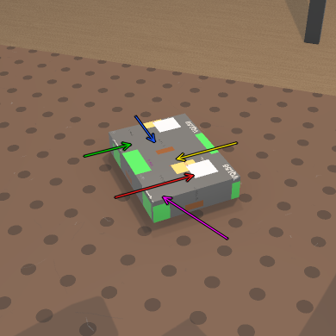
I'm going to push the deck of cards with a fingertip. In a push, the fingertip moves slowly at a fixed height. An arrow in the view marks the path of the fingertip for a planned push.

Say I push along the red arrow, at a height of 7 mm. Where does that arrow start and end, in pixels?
From (115, 197) to (192, 175)

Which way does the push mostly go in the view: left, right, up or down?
right

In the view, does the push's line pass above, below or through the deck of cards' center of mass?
Below it

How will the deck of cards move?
It slides, and turns counterclockwise by about 35° (seen from above).
